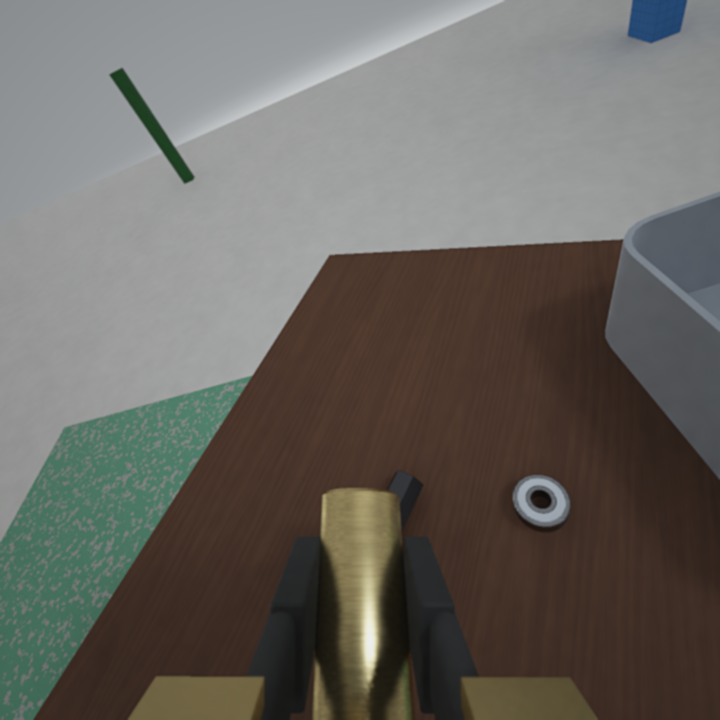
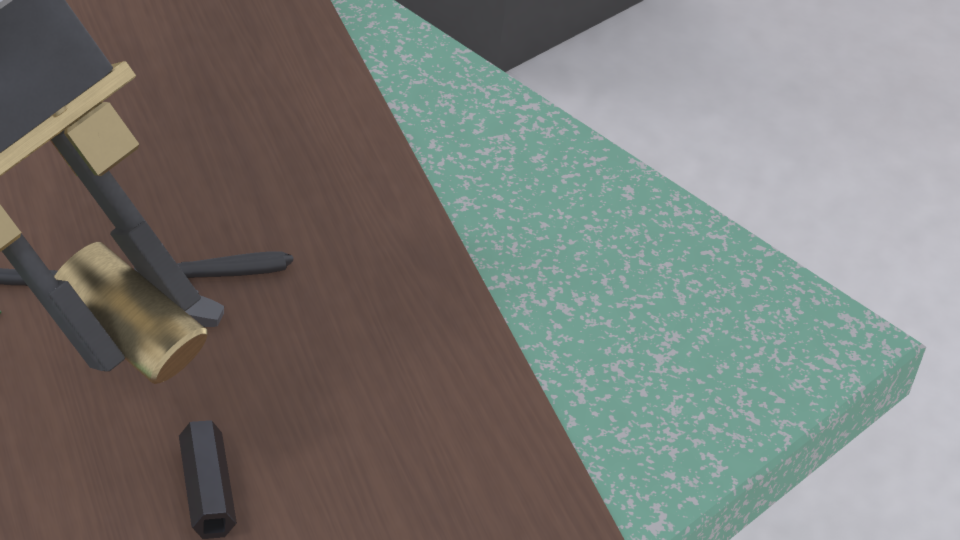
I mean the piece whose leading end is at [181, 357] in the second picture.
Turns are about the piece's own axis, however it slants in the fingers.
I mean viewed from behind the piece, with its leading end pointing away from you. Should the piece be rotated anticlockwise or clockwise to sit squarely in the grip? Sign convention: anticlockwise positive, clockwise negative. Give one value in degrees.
6
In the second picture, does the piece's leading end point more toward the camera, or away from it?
Toward
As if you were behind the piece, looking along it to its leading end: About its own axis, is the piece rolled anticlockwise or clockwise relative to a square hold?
Clockwise
